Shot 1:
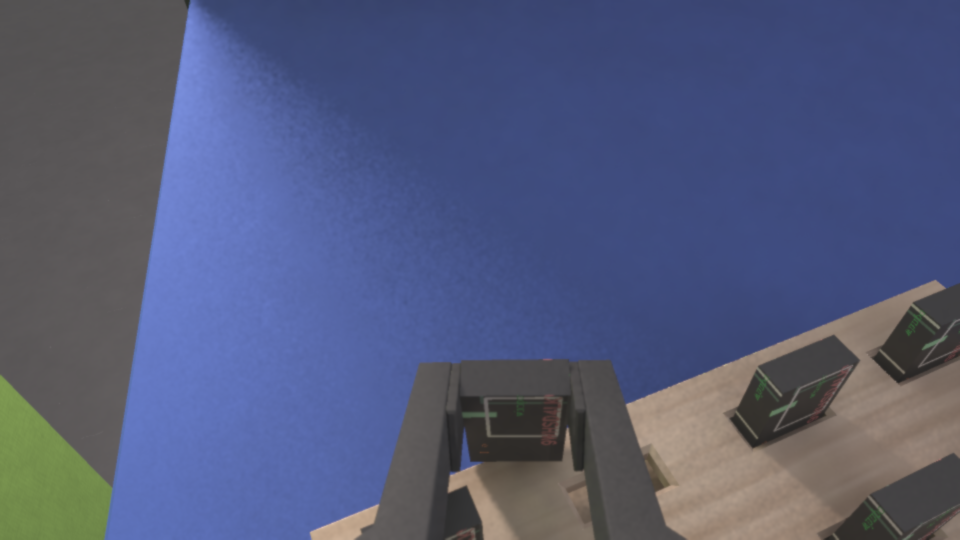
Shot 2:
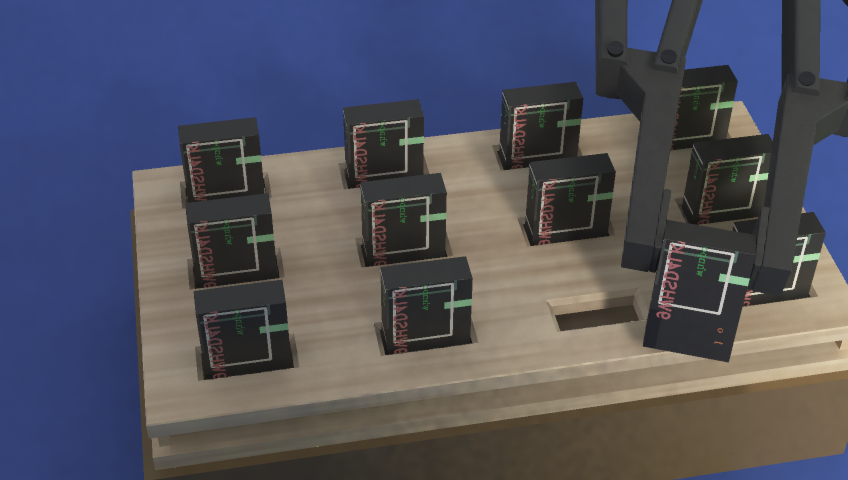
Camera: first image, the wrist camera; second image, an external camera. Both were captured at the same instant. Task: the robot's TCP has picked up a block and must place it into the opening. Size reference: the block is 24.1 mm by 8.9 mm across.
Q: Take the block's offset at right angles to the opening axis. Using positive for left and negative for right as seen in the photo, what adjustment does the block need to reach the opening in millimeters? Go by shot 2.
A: +26.2 mm

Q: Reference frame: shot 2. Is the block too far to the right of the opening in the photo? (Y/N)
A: Y

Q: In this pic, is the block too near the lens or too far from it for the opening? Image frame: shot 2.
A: Too near

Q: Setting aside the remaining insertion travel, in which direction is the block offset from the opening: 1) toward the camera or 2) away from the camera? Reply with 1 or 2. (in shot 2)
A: 1

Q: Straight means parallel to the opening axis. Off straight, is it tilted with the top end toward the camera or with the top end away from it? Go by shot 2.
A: Top away

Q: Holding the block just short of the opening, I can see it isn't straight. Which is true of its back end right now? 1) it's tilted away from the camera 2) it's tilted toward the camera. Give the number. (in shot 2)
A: 1

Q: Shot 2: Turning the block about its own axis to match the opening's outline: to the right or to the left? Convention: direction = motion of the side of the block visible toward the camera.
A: right

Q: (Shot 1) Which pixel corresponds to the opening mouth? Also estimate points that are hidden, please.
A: (618, 484)

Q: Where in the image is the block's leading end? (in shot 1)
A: (515, 445)

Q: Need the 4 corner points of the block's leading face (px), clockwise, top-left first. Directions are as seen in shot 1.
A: (470, 429), (560, 429), (562, 461), (470, 461)

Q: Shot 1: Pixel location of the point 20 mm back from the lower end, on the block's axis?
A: (515, 413)

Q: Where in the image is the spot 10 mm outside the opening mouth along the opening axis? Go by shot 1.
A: (623, 466)

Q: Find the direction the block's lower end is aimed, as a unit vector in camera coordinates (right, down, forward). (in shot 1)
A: [0.05, 0.61, 0.79]

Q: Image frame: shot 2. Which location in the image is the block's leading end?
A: (686, 344)

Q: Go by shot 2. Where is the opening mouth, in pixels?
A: (598, 309)

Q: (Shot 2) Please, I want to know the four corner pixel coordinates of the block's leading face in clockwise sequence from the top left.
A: (645, 326), (730, 342), (728, 362), (642, 346)

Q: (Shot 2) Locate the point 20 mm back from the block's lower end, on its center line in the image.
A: (698, 290)

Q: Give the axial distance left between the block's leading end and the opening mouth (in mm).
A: 2.1

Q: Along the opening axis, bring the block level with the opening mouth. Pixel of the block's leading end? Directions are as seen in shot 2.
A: (685, 349)

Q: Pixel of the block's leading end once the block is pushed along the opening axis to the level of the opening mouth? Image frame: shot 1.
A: (515, 449)
